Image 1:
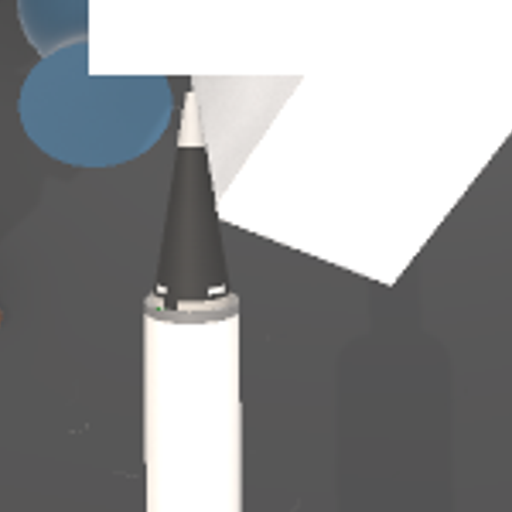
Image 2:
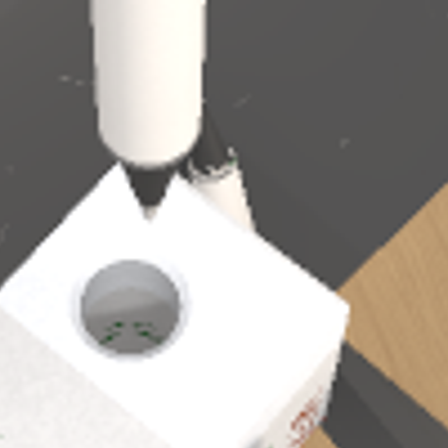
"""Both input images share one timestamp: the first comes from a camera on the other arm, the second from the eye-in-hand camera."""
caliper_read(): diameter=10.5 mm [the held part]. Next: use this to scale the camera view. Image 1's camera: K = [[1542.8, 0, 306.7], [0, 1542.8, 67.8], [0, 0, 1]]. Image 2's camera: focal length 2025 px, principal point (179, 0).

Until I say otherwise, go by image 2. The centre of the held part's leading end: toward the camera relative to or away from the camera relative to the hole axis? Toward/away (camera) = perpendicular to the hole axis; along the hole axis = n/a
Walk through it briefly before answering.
Image 2: leading end at (149, 217), hole at (130, 302)
Image 1: leading end at (191, 92), hole at (263, 54)
Let g be the gap along the axis, d the offset away from image 2's camera, and s the offset to the right in image 2
s ≈ 2.3 mm
In image 2 it looks 9.5 mm out along the axis: 0.37 g + 0.93 d - 0.01 s = 9.5
In image 1 it looks 4.1 mm out along the axis: 0.99 g - 0.07 d + 0.08 s = 4.1
Solving: g = 4.6 mm, d = 8.4 mm
Answer: Away

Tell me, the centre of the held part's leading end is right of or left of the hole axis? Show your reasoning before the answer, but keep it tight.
Leading end at (149, 217), hole at (130, 302)
Gap along the axis ≈ 4.6 mm
Pushed straight in, it lands at (149, 233)
Its miss has a component of 20.2 px right
Scale that way ≈ 8.77 px/mm
Offset = 20.2 / 8.77 = 2.3 mm
Answer: Right
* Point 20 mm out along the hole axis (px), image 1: (263, 239)
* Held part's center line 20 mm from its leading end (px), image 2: (149, 137)
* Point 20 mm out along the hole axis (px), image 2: (128, 231)
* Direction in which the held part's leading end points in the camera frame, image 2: [-0.01, 0.51, 0.86]
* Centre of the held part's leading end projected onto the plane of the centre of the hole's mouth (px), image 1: (191, 50)

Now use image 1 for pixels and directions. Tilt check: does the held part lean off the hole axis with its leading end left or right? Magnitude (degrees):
0°

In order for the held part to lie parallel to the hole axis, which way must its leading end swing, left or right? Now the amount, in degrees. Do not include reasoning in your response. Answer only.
0°
